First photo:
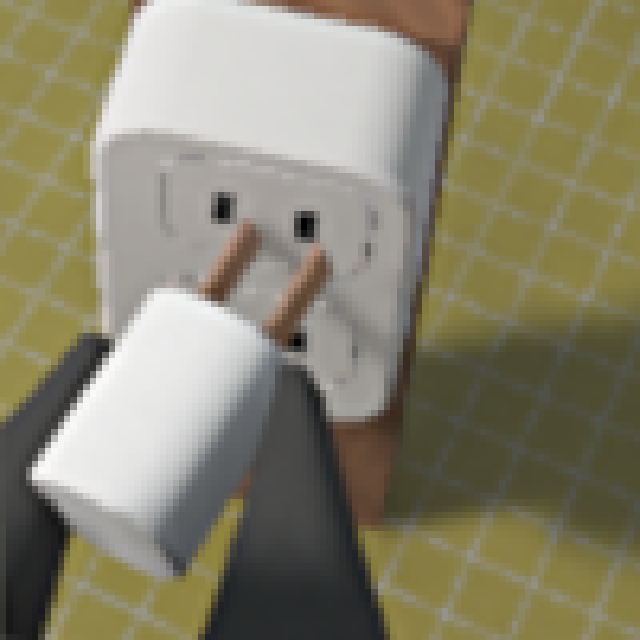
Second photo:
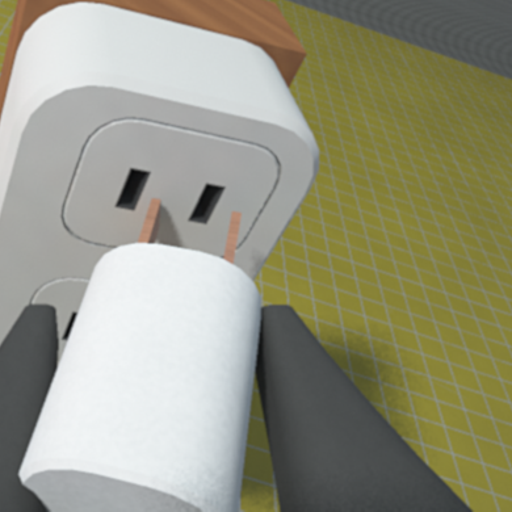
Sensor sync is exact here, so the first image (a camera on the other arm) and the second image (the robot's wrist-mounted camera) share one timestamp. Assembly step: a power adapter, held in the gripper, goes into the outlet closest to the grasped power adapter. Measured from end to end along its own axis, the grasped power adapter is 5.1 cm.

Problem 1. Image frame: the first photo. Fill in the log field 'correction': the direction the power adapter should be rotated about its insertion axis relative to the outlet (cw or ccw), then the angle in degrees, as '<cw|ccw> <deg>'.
cw 17
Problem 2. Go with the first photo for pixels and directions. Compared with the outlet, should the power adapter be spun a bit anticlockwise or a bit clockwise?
clockwise
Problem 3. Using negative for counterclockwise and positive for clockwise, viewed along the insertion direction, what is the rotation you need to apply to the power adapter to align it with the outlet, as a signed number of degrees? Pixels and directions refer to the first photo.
+17°
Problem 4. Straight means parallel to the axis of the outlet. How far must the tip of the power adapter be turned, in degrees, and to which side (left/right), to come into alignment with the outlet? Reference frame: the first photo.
16 degrees, left
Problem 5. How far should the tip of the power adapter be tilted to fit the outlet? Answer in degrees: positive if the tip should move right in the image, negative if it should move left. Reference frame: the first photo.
-16°
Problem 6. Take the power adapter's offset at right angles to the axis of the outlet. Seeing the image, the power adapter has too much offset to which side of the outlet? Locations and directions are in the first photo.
The right
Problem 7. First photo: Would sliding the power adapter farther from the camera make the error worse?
Yes
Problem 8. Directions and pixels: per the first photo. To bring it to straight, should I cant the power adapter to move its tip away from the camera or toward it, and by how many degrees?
Tip away from the camera, 9°
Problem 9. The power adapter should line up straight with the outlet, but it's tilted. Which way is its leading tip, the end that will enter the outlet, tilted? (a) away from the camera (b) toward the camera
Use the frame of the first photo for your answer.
b
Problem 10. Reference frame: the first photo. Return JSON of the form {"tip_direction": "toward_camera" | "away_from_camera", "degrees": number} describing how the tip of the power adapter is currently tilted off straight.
{"tip_direction": "toward_camera", "degrees": 9}
